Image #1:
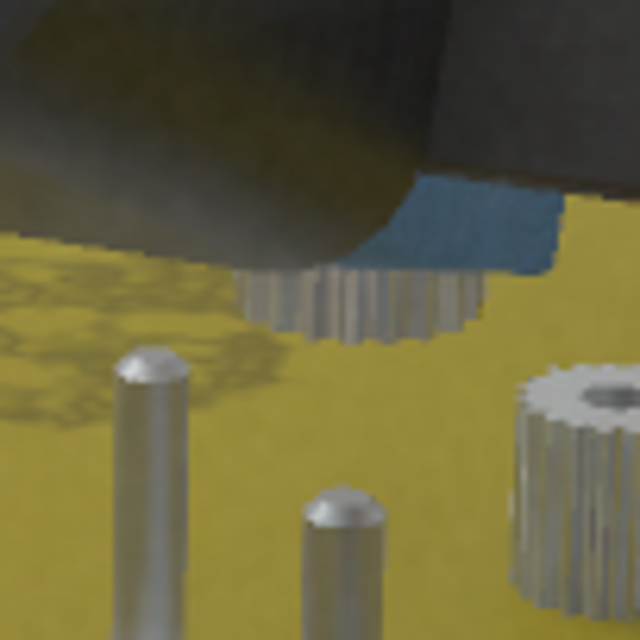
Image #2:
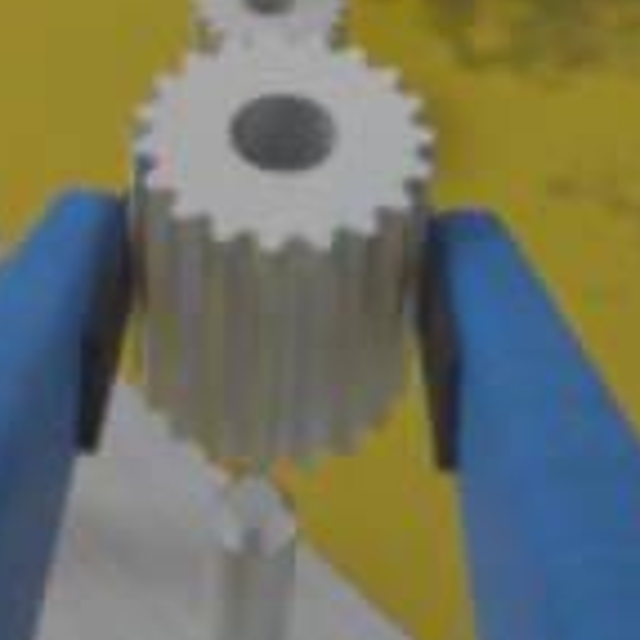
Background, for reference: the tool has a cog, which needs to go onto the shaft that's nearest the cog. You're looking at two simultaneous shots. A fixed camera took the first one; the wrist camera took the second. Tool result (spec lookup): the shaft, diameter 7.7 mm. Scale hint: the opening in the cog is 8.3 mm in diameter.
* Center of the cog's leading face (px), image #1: (359, 303)
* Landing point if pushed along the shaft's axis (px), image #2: (265, 505)
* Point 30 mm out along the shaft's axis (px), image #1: (354, 188)
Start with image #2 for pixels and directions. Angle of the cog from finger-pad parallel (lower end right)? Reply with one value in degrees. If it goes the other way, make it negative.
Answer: 0
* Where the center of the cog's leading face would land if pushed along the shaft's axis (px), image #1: (353, 499)
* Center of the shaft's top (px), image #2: (255, 502)
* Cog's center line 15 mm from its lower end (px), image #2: (279, 214)
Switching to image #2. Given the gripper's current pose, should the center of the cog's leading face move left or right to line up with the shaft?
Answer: Left
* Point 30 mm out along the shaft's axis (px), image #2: (266, 250)
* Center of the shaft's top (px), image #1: (345, 496)
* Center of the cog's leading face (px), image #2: (273, 350)
